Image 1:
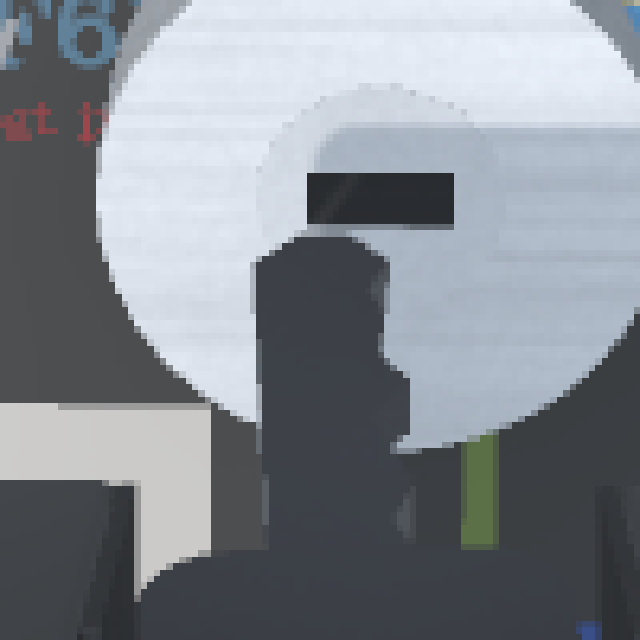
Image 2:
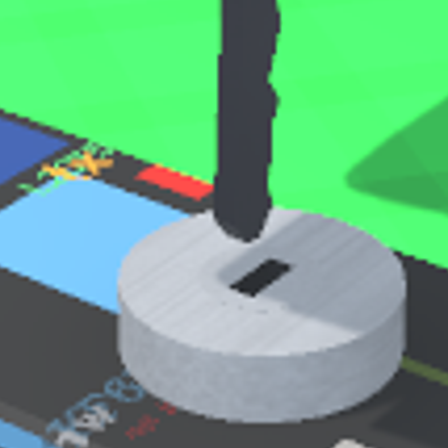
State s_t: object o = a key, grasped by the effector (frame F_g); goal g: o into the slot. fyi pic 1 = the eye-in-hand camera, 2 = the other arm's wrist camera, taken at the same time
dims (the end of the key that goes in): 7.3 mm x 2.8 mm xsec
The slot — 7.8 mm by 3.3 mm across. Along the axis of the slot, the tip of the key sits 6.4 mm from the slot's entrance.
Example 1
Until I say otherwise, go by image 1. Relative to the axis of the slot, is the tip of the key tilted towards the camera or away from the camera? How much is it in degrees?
Away, 0.1 degrees
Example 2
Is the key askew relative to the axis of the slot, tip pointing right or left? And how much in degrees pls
Left, 3.2 degrees
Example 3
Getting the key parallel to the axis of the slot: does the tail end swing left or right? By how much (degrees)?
Left, 3.2 degrees
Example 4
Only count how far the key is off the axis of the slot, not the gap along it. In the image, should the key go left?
No
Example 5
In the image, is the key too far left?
Yes
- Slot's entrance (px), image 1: (381, 200)
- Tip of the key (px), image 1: (323, 256)
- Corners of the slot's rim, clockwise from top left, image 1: (308, 172), (455, 173), (454, 228), (308, 227)
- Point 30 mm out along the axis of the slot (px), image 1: (382, 519)
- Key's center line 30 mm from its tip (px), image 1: (352, 596)
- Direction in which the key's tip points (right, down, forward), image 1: [-0.04, -0.29, 0.96]
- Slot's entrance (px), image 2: (261, 277)
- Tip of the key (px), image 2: (243, 236)
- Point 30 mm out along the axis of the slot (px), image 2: (263, 19)
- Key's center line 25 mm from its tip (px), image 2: (252, 11)
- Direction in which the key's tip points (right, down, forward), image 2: [-0.02, 0.90, 0.42]
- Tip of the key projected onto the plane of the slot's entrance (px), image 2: (243, 288)
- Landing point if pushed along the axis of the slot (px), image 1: (325, 196)
